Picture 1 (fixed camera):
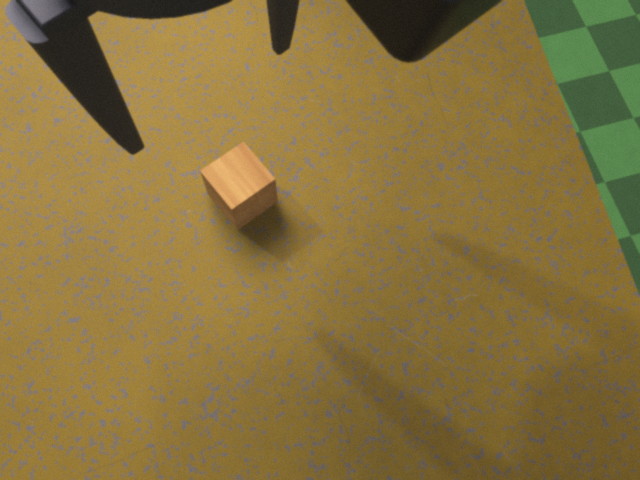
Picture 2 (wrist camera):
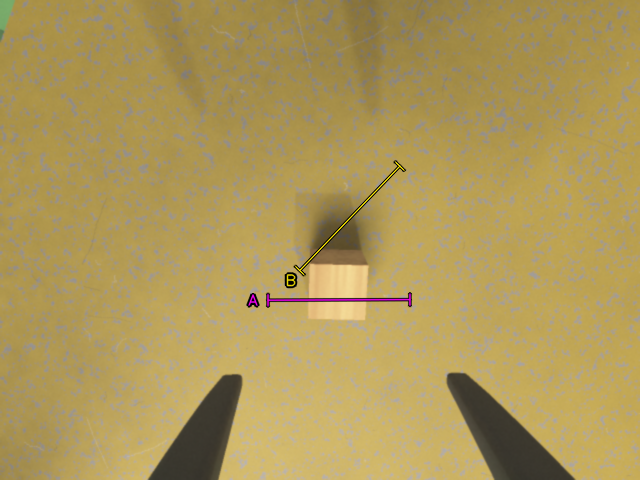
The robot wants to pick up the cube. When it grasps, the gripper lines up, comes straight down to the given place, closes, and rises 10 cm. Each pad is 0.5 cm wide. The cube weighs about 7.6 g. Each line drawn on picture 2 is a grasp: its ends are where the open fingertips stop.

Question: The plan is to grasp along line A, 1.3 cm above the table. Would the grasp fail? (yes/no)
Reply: no
